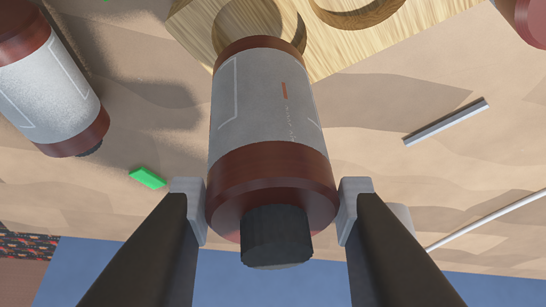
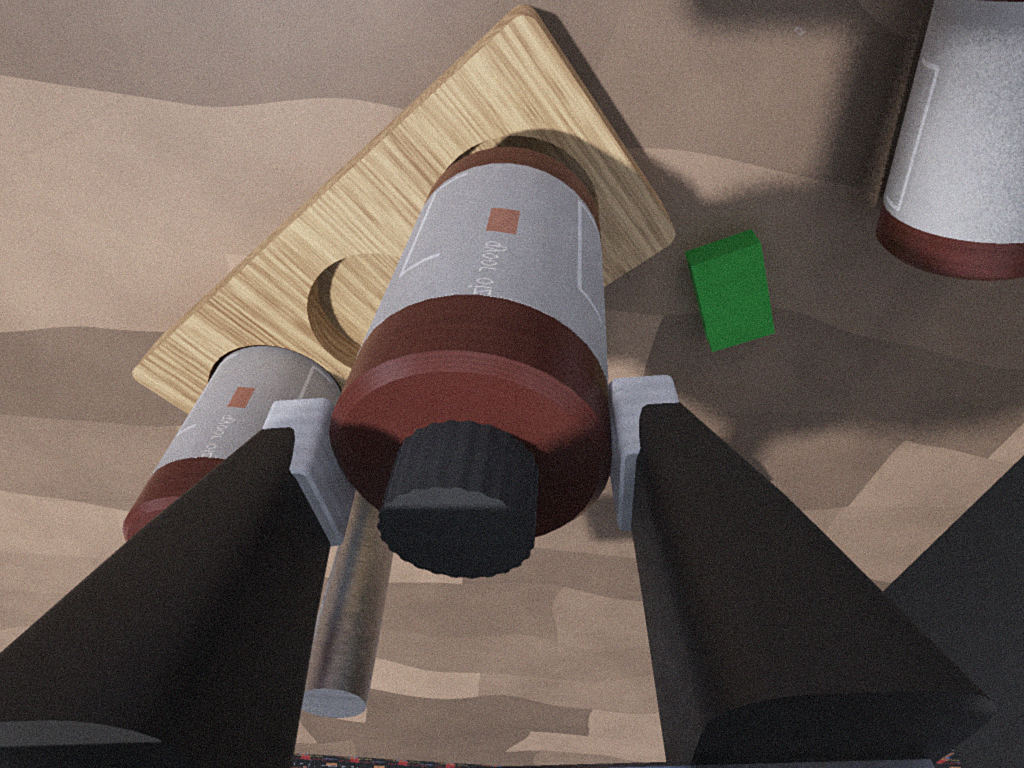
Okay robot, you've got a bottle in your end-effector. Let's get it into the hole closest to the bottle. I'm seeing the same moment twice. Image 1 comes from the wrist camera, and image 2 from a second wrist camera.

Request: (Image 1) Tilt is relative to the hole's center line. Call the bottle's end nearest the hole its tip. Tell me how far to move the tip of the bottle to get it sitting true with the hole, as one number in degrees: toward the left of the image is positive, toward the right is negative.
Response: -5°

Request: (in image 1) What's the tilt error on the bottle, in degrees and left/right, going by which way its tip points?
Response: 5° left

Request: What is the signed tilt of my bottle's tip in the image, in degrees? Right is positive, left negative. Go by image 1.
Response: -5°

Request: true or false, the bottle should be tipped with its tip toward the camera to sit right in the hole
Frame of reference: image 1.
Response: true

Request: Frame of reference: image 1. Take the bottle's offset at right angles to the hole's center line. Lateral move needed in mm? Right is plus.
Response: -0.8 mm

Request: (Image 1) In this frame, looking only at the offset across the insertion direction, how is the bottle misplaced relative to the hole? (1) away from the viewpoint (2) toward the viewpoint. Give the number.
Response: 1

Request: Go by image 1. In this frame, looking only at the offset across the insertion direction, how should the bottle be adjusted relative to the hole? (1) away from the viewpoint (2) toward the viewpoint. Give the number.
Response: 2

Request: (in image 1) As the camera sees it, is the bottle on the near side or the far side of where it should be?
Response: the far side
